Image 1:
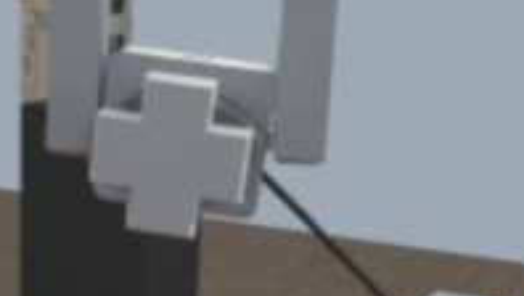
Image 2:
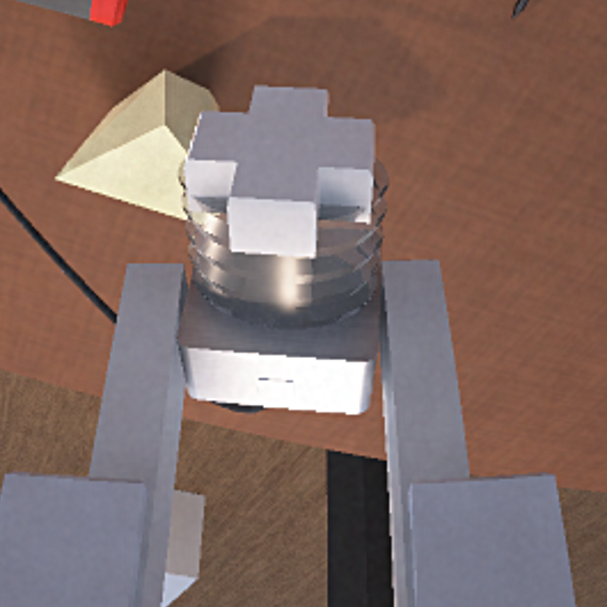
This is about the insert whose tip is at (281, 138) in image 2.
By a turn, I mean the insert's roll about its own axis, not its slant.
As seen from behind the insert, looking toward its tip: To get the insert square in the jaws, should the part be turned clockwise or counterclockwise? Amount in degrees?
clockwise, 6°

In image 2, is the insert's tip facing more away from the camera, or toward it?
toward

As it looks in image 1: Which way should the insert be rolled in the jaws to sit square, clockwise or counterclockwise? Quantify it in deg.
counterclockwise, 6°
